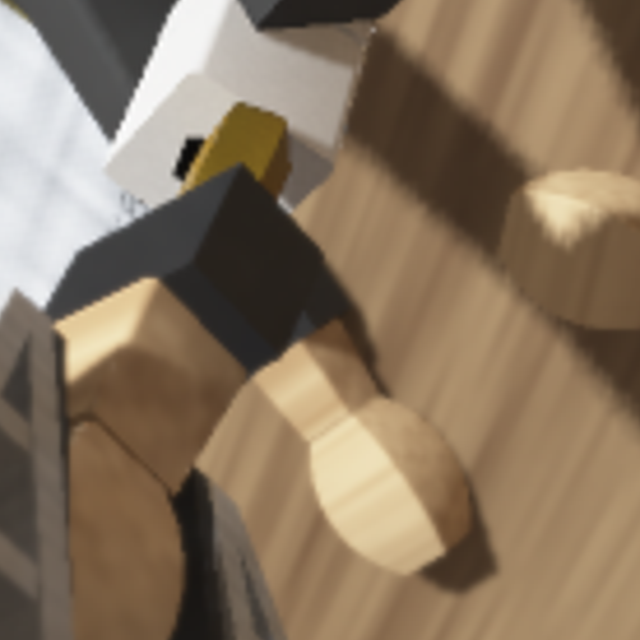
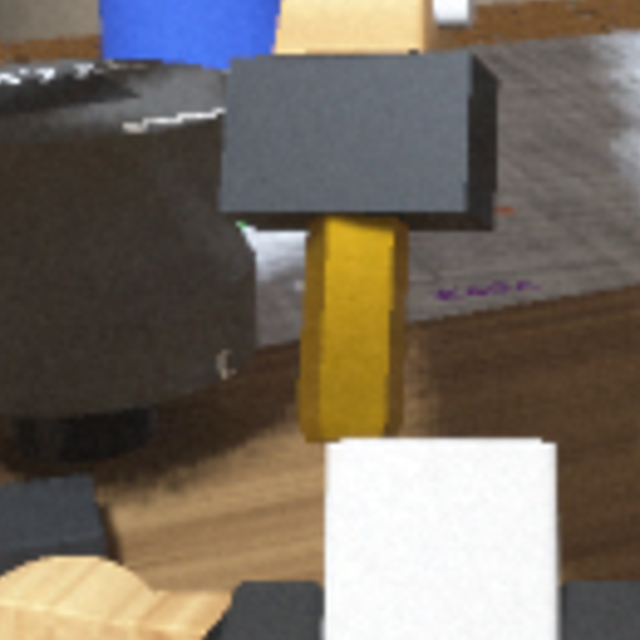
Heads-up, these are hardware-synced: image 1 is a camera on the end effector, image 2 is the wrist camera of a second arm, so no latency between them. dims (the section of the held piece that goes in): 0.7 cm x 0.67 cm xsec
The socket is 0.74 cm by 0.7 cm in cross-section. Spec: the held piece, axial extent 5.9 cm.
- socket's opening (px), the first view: (216, 169)
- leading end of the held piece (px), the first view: (257, 132)
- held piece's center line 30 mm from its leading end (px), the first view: (122, 402)
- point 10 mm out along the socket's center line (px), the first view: (185, 252)
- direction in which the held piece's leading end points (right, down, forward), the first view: [0.38, -0.55, 0.75]
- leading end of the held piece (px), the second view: (349, 444)
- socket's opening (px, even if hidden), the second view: (441, 455)
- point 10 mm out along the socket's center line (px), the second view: (441, 302)
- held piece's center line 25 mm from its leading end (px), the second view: (365, 71)
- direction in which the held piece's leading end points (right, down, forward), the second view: [-0.03, 0.95, -0.30]
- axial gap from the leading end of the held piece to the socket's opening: 0.8 mm
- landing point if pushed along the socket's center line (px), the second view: (349, 455)
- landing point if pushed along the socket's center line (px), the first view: (259, 126)
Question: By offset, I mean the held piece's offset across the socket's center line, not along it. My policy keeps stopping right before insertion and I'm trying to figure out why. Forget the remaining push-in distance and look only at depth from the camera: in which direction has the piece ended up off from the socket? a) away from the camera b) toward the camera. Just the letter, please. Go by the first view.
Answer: b
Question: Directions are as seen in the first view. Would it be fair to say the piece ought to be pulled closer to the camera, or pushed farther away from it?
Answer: pushed
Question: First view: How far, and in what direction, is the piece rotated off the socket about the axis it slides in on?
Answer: 13 degrees clockwise
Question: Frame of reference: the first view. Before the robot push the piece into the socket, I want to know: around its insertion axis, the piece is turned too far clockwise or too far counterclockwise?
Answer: Too far clockwise
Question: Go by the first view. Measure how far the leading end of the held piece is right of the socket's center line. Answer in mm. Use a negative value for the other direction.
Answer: 2.1
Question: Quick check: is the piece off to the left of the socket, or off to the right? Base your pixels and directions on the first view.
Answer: It's off to the right.
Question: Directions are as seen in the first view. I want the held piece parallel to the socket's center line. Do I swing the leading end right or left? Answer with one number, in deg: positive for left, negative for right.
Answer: 5
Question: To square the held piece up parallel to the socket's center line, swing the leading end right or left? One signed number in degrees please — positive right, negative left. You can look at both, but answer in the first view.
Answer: -5
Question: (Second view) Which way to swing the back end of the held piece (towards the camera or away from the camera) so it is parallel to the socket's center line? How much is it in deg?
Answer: away, 4°
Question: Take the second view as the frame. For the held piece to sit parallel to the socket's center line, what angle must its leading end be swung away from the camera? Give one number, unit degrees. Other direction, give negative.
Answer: -4
